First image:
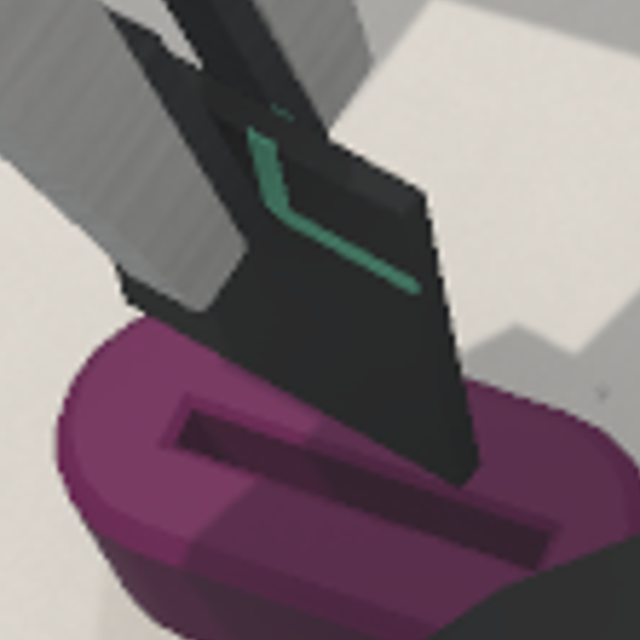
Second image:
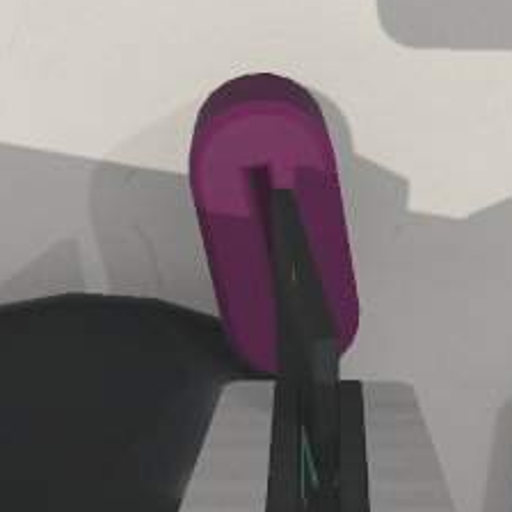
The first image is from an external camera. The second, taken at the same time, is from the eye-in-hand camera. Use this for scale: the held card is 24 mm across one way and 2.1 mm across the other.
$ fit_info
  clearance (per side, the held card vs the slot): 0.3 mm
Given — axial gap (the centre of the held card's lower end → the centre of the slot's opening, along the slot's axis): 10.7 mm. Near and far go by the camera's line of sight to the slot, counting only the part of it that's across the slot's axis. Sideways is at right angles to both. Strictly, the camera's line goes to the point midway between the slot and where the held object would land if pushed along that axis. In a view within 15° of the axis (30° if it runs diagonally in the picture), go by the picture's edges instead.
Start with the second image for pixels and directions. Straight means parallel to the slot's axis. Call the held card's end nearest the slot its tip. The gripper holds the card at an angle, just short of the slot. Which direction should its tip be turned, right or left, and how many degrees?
Right, 4 degrees
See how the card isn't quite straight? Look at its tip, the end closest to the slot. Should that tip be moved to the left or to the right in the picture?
Right
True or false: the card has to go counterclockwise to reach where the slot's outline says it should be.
True.
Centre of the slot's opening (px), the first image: (360, 485)
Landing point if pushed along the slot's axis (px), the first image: (341, 462)
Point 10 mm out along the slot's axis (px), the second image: (276, 295)
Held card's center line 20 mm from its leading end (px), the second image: (307, 379)
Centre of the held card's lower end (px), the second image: (282, 282)
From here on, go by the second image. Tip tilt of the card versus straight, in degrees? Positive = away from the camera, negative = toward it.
-3°
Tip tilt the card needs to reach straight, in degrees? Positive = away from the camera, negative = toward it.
+3°
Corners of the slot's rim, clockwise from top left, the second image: (245, 171), (267, 167), (301, 341), (281, 344)
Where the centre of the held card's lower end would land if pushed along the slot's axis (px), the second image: (279, 245)
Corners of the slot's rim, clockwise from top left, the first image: (190, 403), (551, 529), (533, 567), (170, 440)
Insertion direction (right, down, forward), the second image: [-0.07, -0.45, 0.89]
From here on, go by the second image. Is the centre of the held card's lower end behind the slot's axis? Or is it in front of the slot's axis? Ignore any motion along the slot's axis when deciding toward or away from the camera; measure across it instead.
In front
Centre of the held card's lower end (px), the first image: (303, 385)
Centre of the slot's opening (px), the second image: (274, 259)
